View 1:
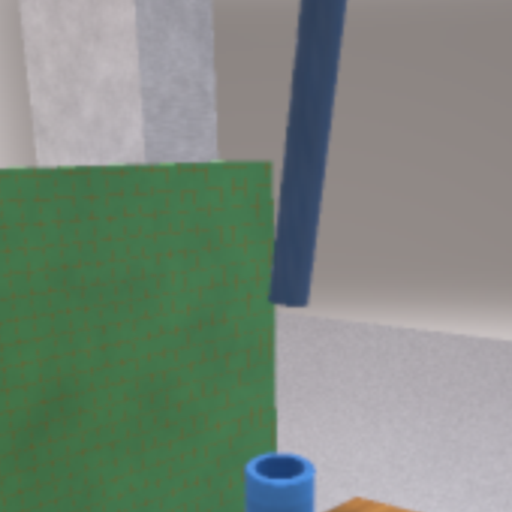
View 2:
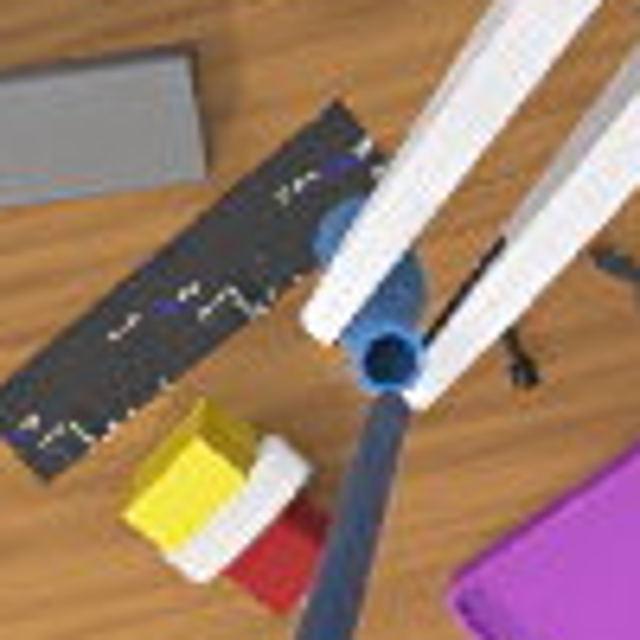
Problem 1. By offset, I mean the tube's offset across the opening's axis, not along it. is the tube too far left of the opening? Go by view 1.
no
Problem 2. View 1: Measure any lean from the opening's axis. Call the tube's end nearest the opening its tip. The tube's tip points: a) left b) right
a
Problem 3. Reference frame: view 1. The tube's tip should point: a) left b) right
b
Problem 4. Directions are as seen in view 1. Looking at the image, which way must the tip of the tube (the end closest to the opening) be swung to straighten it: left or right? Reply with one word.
right
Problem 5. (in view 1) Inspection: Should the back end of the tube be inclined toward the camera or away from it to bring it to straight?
The back end should be inclined 4° toward the camera.
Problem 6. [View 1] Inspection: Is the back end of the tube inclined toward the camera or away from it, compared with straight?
The back end is inclined 4° away from the camera.
